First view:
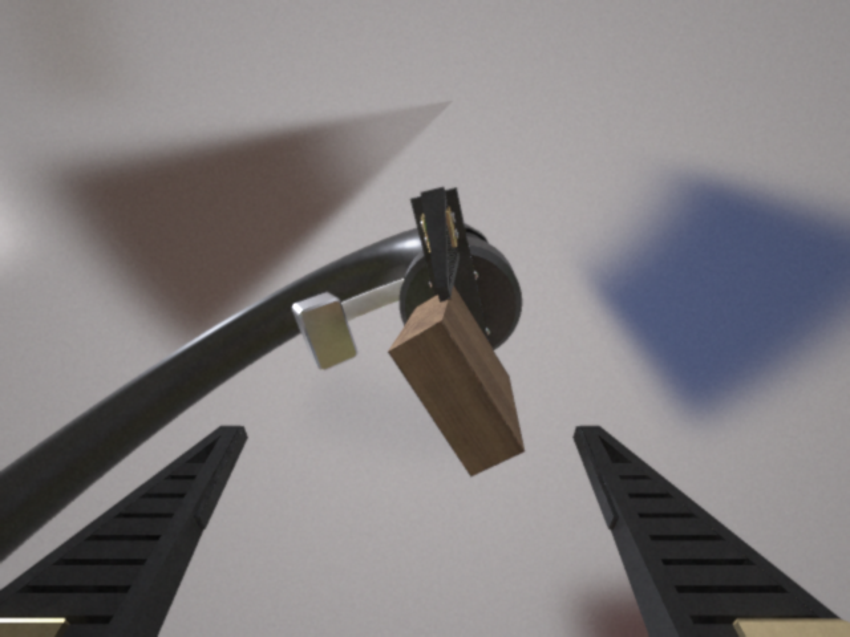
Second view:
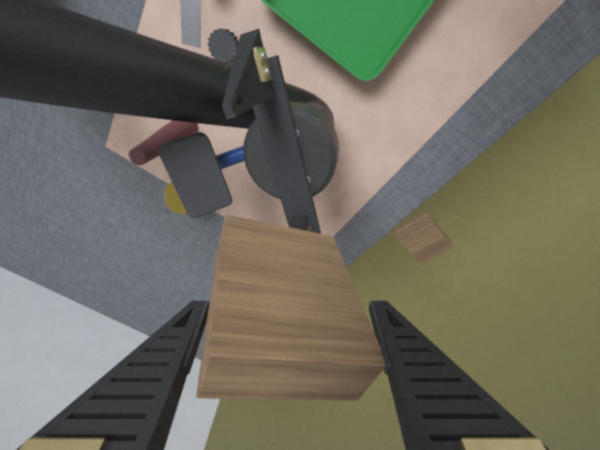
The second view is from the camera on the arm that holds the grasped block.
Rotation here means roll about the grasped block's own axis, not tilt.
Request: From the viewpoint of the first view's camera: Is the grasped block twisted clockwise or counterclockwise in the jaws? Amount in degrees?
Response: counterclockwise, 20 degrees
